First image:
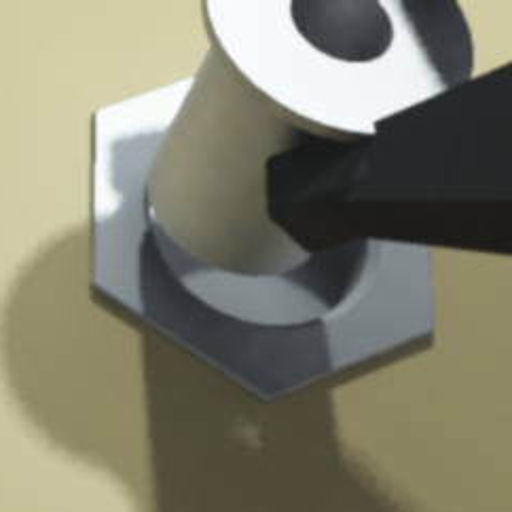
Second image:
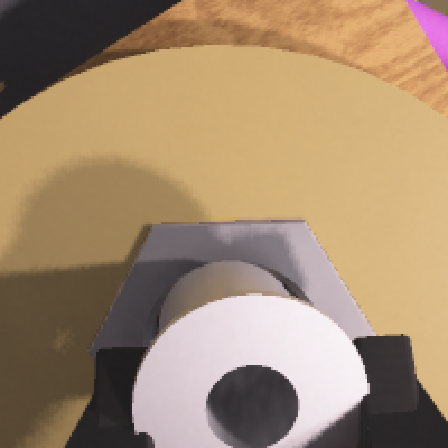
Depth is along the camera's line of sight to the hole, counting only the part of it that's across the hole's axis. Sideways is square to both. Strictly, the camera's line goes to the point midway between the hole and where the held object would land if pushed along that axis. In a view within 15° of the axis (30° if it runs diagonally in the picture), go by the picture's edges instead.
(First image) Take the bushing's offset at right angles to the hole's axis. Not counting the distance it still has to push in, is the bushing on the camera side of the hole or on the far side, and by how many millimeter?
On the camera side, 3 mm.
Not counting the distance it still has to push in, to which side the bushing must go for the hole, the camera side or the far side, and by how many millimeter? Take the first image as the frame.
To the far side, 3 mm.
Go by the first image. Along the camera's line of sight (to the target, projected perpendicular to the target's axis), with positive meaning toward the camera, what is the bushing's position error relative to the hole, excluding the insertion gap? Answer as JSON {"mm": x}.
{"mm": 3}
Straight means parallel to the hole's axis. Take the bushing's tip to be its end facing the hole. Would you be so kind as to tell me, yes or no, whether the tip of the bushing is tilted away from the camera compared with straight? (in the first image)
No
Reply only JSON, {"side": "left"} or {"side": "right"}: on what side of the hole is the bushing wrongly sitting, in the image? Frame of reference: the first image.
{"side": "left"}
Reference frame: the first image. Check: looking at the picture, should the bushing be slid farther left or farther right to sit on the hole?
Farther right
